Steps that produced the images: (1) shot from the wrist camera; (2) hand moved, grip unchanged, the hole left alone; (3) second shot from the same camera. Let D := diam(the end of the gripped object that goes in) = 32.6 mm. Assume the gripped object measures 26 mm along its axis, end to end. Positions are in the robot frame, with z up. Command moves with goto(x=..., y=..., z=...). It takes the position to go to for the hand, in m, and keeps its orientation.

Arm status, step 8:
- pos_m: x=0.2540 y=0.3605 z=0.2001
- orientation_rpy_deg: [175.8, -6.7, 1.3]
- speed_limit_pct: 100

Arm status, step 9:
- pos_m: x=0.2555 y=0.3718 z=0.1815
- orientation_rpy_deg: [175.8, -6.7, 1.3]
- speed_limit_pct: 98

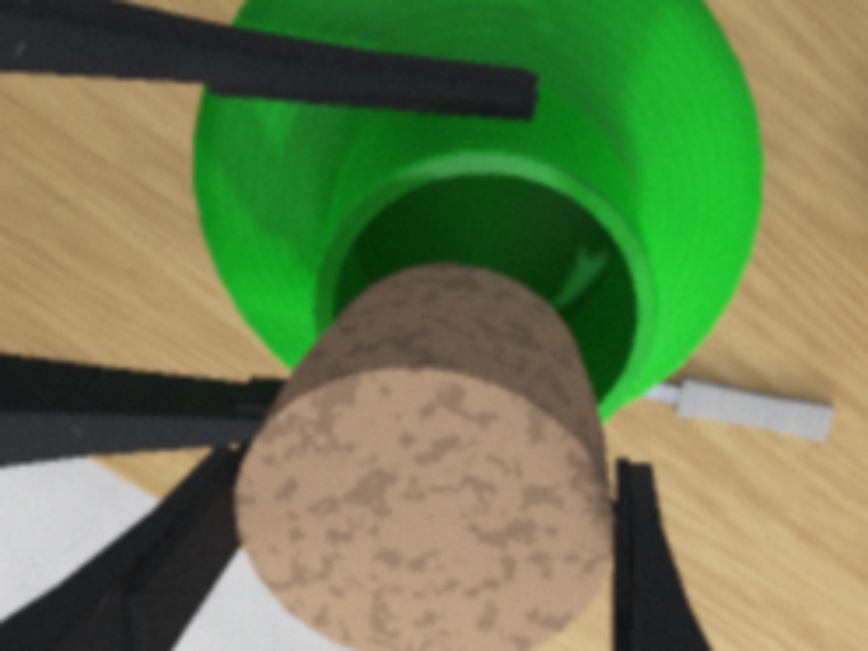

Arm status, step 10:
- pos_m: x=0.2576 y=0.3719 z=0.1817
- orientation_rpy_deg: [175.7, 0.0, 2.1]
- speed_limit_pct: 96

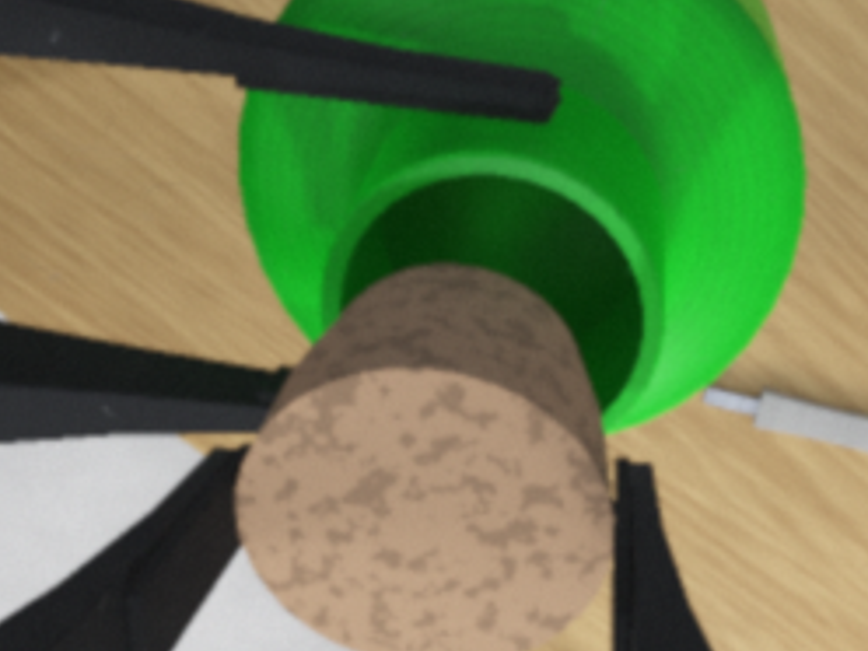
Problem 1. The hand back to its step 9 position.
goto(x=0.2555, y=0.3718, z=0.1815)
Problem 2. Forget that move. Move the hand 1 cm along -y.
goto(x=0.2576, y=0.3619, z=0.1817)
